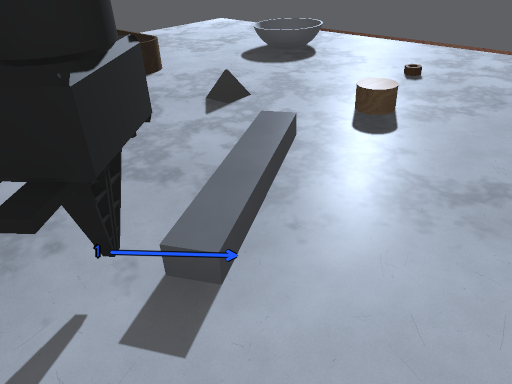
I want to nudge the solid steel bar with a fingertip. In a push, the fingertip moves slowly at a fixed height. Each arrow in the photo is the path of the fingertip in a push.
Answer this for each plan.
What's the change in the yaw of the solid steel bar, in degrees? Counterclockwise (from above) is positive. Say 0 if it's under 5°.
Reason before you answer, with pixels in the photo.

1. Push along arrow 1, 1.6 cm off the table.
Center of mass: [247, 174]
Path: [111, 252] to [235, 255]
Looking along the push, its line passes 9.7 cm right of the center of mass.
Pushing on the right turns it counterclockwise.
Answer: 17
